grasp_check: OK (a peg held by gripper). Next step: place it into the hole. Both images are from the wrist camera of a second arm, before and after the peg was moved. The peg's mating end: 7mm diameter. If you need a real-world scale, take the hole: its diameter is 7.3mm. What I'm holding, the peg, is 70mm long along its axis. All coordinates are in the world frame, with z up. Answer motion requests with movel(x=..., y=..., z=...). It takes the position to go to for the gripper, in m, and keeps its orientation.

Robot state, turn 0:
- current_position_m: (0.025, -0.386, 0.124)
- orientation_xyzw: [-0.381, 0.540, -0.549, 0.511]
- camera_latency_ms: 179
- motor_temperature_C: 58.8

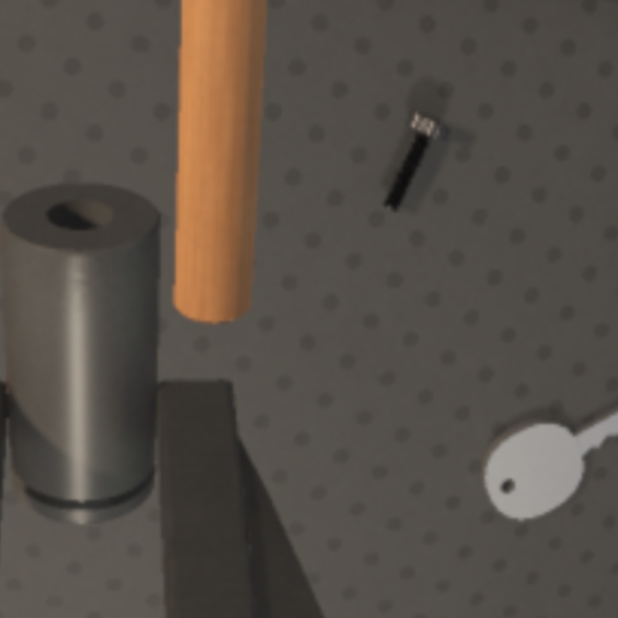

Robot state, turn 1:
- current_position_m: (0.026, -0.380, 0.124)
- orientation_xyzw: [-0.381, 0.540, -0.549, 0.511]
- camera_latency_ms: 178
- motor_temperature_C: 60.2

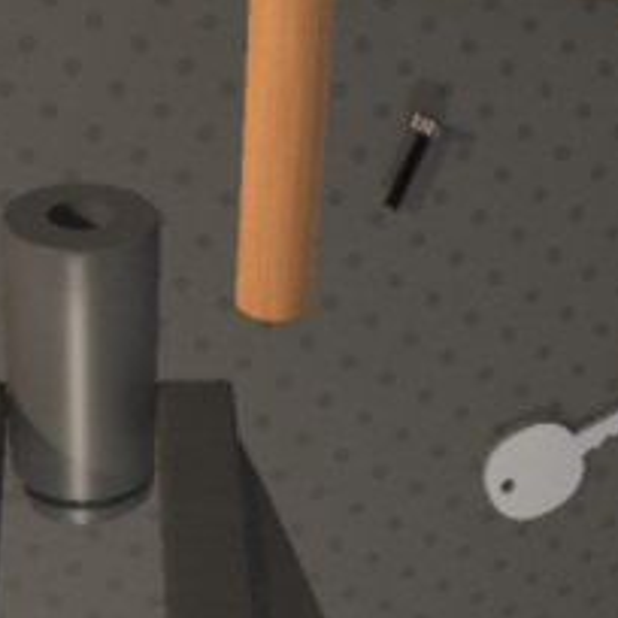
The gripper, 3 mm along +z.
movel(x=0.026, y=-0.380, z=0.127)

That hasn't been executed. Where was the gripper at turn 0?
(0.025, -0.386, 0.124)

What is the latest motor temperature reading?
60.2 C
